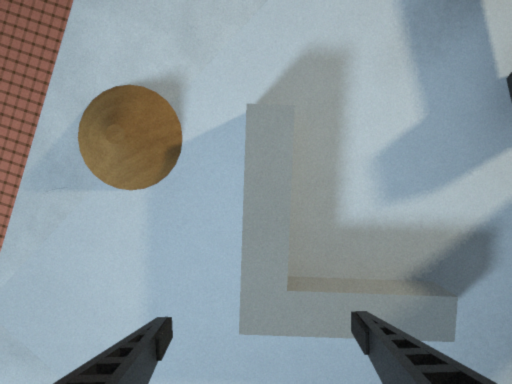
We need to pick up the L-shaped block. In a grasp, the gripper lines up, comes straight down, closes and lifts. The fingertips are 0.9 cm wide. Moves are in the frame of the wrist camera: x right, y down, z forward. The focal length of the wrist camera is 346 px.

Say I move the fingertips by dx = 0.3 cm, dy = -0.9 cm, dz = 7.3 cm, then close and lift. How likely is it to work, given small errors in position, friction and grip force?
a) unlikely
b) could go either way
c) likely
b

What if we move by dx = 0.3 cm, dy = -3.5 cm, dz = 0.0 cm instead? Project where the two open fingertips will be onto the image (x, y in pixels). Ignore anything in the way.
[179, 240] and [357, 234]

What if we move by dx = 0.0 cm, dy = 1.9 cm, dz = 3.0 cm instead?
[187, 341] and [334, 337]

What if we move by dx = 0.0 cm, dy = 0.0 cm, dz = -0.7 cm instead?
[168, 334] and [356, 328]

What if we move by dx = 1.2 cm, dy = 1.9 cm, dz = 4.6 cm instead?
[215, 329] and [349, 325]

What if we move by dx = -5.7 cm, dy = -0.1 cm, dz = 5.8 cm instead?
[96, 285] and [222, 281]

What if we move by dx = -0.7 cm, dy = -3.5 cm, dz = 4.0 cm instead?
[177, 229] and [315, 225]

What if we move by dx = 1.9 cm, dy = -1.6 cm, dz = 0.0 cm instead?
[220, 288] and [398, 283]
